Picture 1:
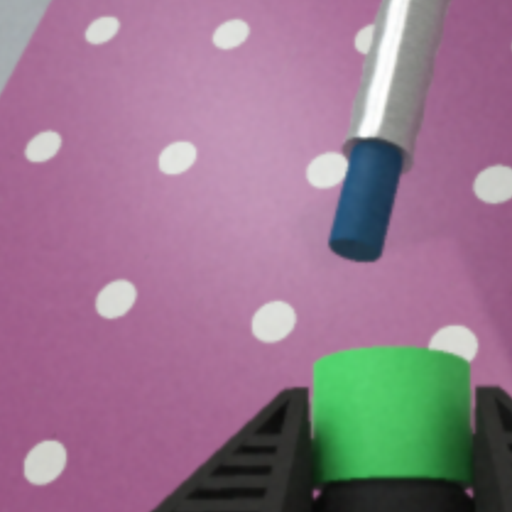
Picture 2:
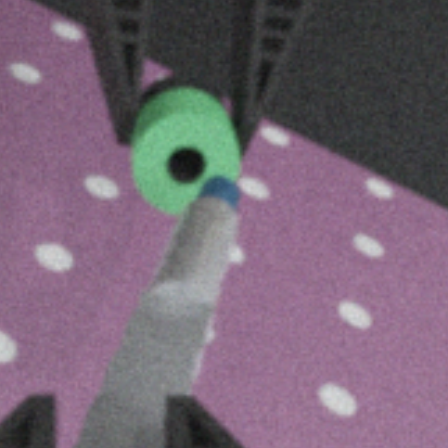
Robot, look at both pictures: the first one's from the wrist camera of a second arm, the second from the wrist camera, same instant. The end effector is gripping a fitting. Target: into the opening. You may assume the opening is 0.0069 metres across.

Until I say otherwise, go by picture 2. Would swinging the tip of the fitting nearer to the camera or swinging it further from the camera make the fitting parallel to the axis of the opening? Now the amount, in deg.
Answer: 3° nearer
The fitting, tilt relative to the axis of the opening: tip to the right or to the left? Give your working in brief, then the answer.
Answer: Tip at (219, 194)
50 mm back along its center line: (160, 352)
If it were straight, that would be at (258, 358)
The difference has a component of 94.6 px to the left
At about 8.8 px/mm, that's 94.6 / 8.8 = 10.7 mm
Its back end leans asin(10.7 / 50) = 12° that way, so its tip points to the right
Answer: Right
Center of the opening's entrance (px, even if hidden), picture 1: (391, 368)
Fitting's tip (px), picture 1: (354, 251)
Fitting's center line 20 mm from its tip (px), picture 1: (390, 104)
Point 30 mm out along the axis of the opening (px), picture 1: (389, 131)
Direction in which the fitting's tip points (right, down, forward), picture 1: [-0.21, 0.94, -0.27]
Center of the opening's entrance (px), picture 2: (186, 165)
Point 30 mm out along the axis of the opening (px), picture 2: (198, 239)
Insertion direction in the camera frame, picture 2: [0.01, -0.51, 0.86]
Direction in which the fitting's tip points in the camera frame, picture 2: [0.23, -0.50, 0.84]
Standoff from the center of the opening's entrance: 13.9 mm
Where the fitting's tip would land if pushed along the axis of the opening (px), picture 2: (212, 163)
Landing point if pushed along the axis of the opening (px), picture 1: (354, 366)
